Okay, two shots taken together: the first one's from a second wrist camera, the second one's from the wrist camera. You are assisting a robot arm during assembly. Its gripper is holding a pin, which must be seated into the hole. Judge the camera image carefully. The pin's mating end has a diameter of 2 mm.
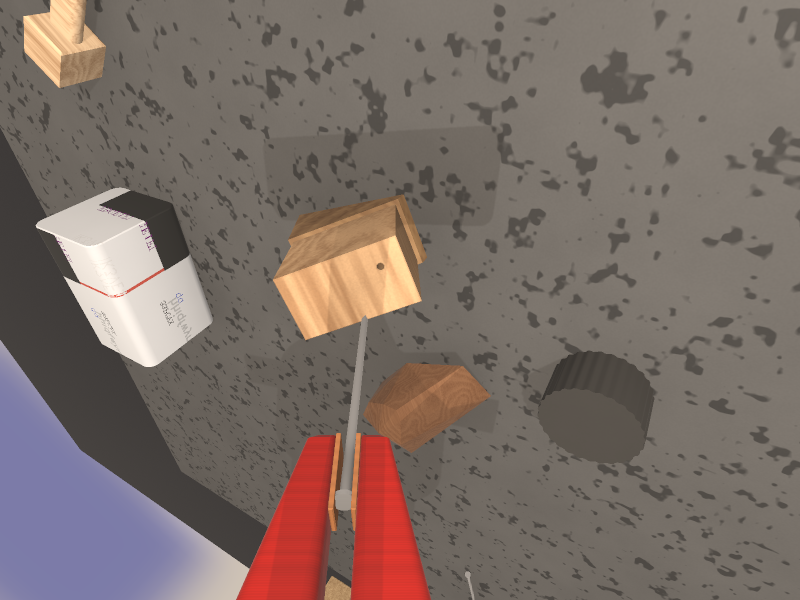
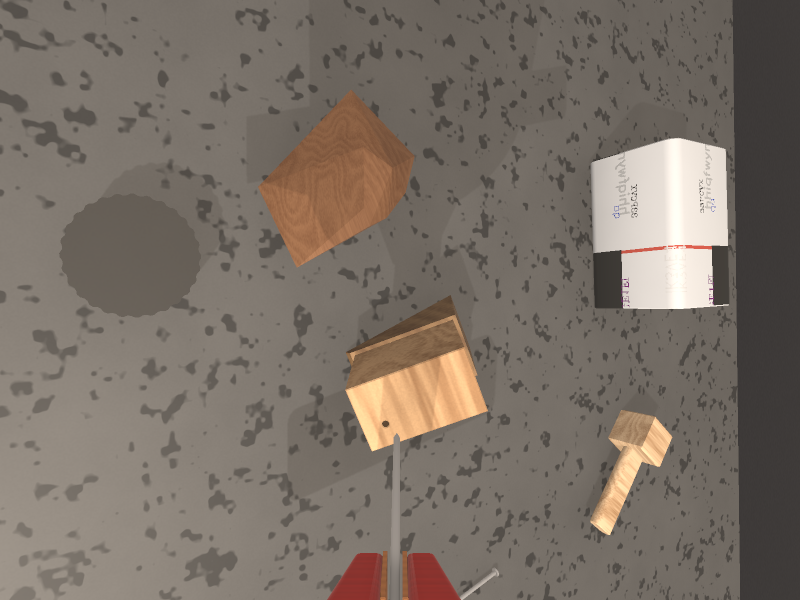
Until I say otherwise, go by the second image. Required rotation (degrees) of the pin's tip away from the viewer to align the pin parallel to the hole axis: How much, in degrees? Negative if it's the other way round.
0
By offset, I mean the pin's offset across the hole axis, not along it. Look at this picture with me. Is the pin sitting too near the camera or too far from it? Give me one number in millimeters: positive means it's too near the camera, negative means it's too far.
+8 mm
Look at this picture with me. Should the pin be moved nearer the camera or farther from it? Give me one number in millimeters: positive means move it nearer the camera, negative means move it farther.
-8 mm
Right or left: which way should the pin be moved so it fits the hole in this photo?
left
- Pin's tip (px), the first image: (365, 315)
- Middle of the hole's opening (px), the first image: (380, 266)
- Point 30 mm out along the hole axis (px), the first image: (377, 307)
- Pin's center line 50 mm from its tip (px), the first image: (352, 424)
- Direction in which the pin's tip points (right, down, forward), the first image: [-0.01, -0.45, 0.89]
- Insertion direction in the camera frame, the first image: [-0.01, -0.45, 0.89]
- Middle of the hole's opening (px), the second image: (385, 424)
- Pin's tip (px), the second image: (396, 433)
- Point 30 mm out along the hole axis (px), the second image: (382, 469)
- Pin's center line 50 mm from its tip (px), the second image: (395, 543)
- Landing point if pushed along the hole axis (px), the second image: (397, 405)
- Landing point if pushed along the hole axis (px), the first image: (368, 286)
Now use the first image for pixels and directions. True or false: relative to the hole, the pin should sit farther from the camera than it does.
False
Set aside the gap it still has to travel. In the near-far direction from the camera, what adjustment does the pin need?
Move it nearer the camera.
